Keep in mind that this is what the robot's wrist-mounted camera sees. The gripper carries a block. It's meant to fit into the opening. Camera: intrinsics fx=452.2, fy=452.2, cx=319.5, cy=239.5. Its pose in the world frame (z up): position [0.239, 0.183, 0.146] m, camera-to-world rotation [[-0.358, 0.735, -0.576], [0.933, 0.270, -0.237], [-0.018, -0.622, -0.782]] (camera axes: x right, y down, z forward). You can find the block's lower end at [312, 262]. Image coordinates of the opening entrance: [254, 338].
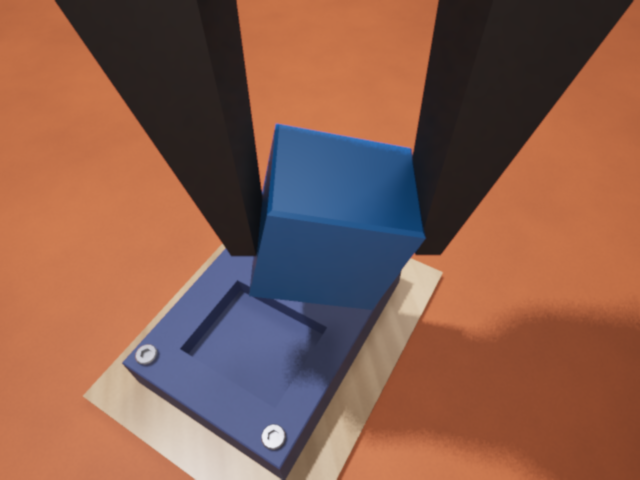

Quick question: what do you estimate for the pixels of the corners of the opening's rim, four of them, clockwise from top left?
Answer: [237, 280], [327, 327], [275, 408], [179, 348]
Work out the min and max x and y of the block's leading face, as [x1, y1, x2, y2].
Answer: [252, 218, 368, 308]
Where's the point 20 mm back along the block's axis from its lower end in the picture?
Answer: [330, 217]
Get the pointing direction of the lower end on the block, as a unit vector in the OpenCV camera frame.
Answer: [-0.23, 0.55, 0.80]
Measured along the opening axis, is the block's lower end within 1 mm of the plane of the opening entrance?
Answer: no
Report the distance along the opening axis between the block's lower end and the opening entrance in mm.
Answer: 29.6 mm
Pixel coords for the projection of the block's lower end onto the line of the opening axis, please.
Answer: [239, 285]
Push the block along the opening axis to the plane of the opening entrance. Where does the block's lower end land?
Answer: [315, 316]
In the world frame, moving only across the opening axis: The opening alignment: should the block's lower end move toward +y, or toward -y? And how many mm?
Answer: 14.8 mm -y
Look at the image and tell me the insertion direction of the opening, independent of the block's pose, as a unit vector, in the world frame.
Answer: [0.00, 0.00, -1.00]
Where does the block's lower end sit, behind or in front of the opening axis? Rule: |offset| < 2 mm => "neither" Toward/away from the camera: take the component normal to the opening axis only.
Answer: behind
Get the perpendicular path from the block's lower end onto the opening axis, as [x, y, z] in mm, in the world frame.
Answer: [13.3, -14.8, 0.0]
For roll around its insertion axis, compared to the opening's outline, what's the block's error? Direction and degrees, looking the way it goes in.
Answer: Counterclockwise 31°
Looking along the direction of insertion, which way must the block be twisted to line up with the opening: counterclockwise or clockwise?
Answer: clockwise
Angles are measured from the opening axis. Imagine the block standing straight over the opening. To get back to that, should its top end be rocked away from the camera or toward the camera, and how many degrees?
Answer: Away from the camera, 7 degrees.
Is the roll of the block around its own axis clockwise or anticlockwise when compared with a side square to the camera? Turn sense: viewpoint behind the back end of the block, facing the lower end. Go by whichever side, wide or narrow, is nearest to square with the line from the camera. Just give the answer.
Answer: anticlockwise
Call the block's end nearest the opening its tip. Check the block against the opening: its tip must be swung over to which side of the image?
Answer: Right
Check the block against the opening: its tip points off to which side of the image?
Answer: Left
